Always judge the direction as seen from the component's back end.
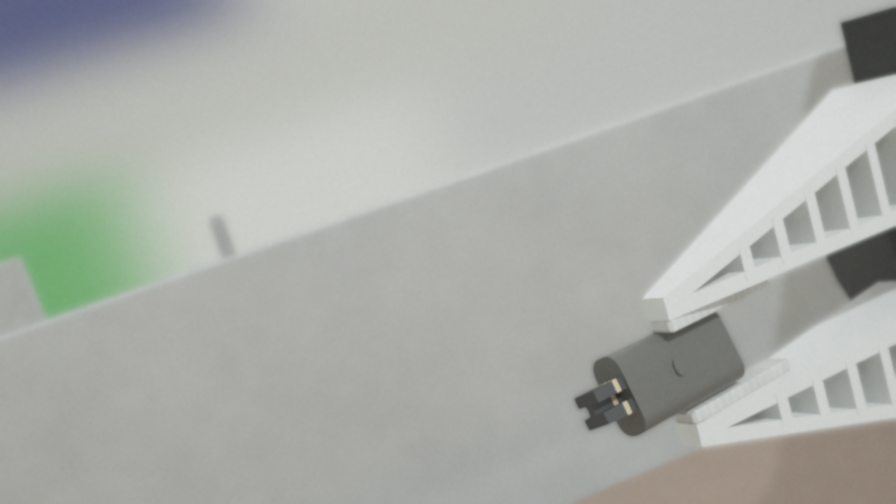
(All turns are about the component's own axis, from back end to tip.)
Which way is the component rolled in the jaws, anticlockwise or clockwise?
clockwise
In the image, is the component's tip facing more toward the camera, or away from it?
toward
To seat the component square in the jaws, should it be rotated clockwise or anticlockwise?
anticlockwise
